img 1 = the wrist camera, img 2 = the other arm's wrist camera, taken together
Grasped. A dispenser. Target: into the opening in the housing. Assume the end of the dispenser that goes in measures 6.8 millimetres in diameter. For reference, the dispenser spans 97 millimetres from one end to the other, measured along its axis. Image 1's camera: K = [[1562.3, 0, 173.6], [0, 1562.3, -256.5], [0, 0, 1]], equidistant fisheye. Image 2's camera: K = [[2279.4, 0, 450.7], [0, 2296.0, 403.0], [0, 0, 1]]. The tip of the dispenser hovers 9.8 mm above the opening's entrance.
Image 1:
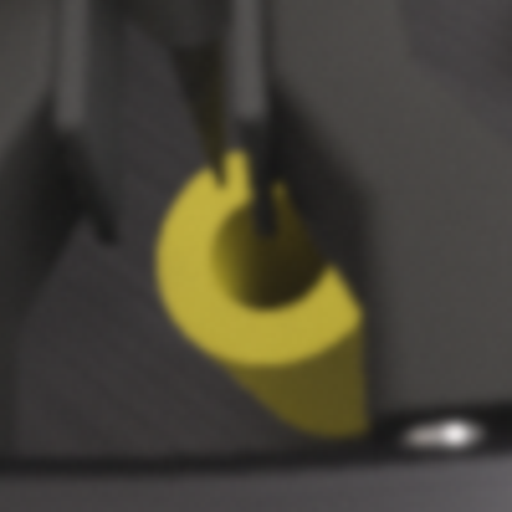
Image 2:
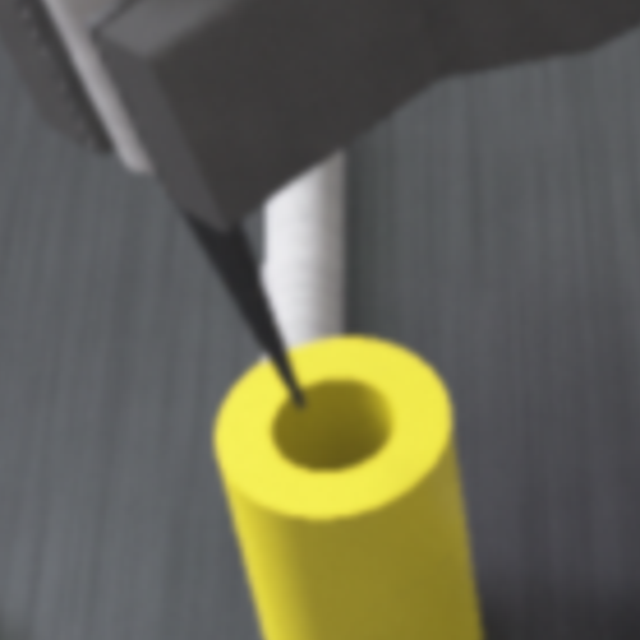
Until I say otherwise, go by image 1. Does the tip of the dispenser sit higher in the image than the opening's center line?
yes
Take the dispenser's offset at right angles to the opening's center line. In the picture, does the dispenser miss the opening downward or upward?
It misses upward in the picture.
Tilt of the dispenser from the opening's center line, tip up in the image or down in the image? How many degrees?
6° down
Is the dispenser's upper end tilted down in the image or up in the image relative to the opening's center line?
up
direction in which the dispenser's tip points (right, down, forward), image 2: [0.28, 0.69, 0.67]
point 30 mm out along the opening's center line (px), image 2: [293, 229]
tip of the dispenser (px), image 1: [221, 183]
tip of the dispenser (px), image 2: [301, 404]
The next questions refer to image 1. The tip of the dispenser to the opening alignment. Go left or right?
right
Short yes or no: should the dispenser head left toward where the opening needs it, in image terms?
No
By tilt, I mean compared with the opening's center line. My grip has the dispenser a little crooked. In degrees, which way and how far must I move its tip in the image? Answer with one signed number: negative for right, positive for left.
-10°
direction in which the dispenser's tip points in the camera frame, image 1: [0.11, 0.68, 0.73]
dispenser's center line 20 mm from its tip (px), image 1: [204, 91]
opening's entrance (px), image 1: [271, 252]
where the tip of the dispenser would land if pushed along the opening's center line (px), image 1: [243, 212]
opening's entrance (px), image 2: [332, 424]
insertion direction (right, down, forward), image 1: [0.28, 0.58, 0.76]
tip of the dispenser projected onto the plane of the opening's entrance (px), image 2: [313, 464]
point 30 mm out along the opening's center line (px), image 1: [198, 156]
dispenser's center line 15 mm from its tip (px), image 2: [253, 303]
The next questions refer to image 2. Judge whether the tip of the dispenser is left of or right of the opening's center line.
left
